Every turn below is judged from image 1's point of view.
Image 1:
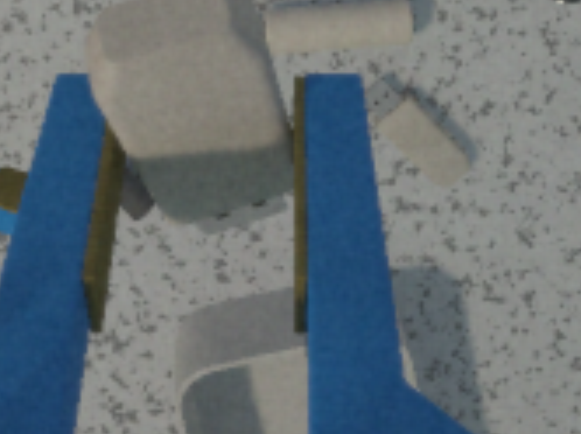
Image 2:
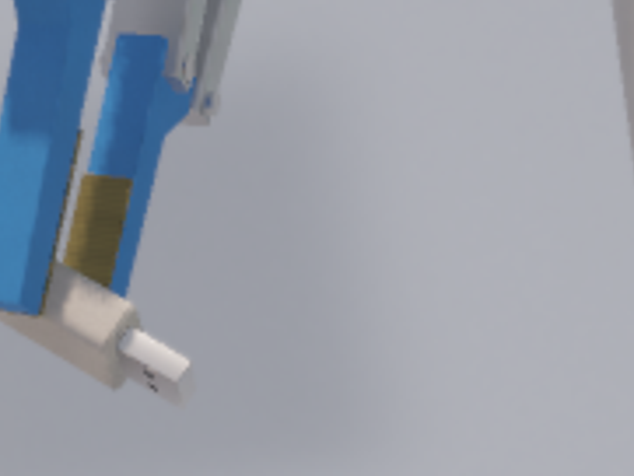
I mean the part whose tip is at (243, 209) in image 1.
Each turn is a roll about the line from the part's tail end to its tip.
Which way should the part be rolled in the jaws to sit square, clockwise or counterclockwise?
Clockwise
